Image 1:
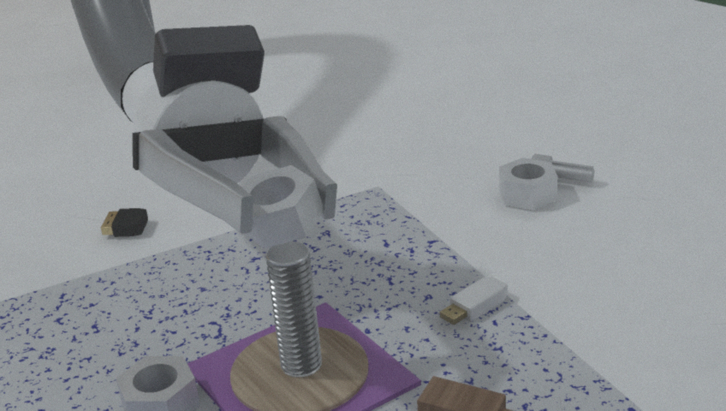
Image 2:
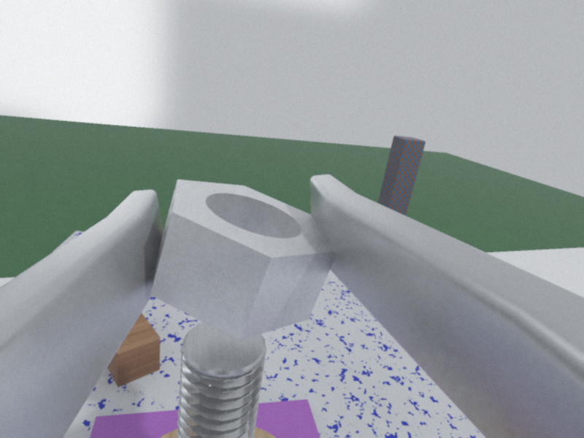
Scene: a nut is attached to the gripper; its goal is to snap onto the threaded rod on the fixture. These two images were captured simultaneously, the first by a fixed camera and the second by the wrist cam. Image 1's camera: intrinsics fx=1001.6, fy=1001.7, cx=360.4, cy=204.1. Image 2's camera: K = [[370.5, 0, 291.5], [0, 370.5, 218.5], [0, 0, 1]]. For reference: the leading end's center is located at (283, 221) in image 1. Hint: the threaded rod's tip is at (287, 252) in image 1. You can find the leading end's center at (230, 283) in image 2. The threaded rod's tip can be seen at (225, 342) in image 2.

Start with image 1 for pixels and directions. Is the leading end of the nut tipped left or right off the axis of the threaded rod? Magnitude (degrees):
11° right

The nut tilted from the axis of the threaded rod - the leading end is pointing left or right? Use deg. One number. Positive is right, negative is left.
11

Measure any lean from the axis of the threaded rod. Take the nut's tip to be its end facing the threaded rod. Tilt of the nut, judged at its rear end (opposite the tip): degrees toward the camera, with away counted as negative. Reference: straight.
5°

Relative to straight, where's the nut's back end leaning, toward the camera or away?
It's leaning toward the camera.

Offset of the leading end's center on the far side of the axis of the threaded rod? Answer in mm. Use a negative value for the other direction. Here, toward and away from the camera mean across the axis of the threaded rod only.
-0.2
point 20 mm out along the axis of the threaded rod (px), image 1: (283, 219)
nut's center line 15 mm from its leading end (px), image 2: (248, 233)
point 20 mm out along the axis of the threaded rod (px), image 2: (231, 280)
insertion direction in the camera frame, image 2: [-0.14, 0.92, 0.35]
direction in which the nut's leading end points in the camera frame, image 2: [-0.34, 0.89, 0.30]
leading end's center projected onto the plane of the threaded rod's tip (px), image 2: (225, 341)
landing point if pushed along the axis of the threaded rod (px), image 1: (287, 252)
